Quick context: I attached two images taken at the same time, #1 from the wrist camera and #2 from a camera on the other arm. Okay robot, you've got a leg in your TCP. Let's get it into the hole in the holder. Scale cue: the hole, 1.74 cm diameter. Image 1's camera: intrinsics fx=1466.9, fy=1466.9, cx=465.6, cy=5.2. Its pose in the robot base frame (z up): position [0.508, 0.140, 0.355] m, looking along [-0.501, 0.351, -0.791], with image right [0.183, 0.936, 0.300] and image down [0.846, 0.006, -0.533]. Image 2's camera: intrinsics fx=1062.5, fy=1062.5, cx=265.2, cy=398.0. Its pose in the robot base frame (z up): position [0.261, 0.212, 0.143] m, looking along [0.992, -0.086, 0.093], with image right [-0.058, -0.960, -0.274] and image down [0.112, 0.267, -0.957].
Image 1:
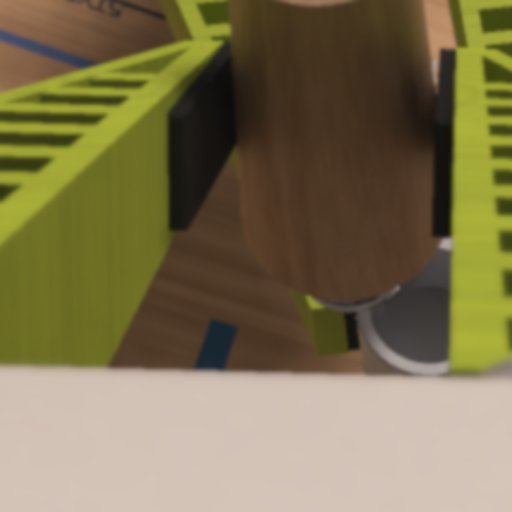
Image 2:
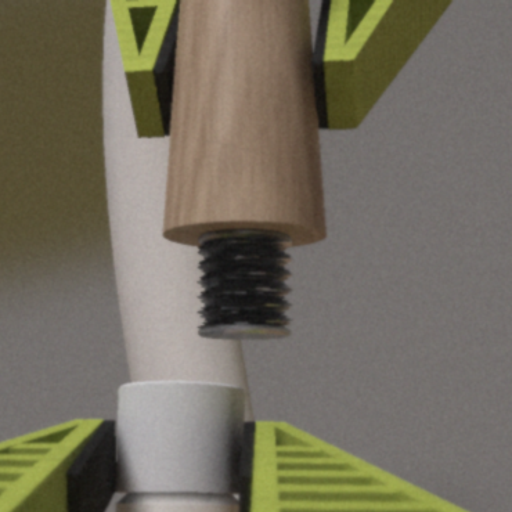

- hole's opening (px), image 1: (429, 304)
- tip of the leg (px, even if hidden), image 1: (351, 262)
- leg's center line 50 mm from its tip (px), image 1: (332, 60)
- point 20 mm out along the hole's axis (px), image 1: (429, 252)
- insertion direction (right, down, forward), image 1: [-0.02, 0.51, 0.86]
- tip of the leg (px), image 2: (244, 336)
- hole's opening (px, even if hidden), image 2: (182, 388)
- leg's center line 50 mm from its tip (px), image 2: (244, 34)
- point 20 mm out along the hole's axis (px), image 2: (184, 271)
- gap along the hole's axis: 8.2 mm
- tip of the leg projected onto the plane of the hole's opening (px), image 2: (244, 385)
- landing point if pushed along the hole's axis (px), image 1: (354, 282)
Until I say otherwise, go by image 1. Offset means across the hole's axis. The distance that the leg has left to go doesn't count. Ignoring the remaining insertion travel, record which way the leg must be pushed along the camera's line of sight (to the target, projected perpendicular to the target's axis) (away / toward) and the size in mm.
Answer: Toward, 4.1 mm
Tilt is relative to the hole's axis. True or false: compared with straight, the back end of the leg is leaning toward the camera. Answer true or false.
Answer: false
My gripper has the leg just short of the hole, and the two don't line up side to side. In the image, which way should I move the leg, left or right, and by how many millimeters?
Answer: Right, 10.6 mm
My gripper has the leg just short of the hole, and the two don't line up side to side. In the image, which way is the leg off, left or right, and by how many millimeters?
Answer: Left, 10.6 mm
